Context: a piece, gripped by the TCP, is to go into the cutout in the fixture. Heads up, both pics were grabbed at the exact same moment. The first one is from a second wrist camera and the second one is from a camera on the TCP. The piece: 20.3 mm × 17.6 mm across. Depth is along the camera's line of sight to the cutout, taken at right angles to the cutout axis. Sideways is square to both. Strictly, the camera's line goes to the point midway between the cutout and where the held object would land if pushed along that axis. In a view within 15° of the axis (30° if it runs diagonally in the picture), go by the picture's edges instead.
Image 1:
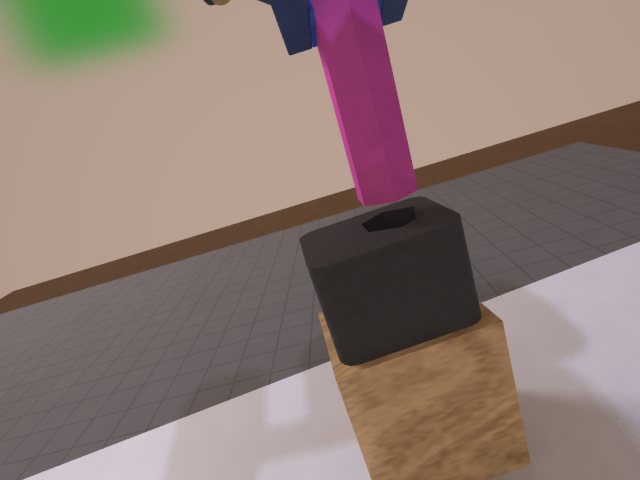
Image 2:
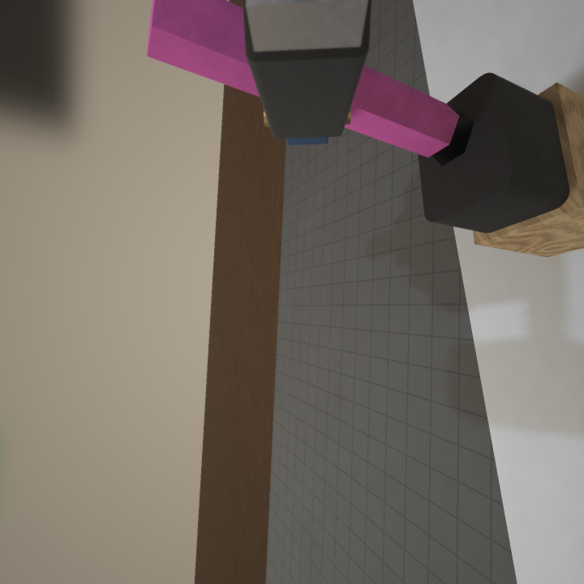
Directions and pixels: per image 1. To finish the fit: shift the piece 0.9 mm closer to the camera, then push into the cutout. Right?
No. That move goes the wrong way. Move the piece 0.9 mm farther from the camera. Then slide it straight in.
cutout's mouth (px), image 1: [391, 218]
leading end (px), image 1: [387, 194]
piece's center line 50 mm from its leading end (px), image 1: [347, 31]
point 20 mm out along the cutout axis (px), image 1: [376, 161]
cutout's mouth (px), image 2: [450, 138]
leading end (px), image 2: [436, 131]
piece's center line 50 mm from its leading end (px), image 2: [332, 87]
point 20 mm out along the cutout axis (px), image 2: [413, 125]
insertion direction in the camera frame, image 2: [0.91, 0.07, 0.42]
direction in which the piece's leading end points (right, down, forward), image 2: [0.89, 0.09, 0.45]
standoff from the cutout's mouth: 8.6 mm
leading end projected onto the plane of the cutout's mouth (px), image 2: [452, 136]
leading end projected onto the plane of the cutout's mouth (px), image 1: [393, 219]
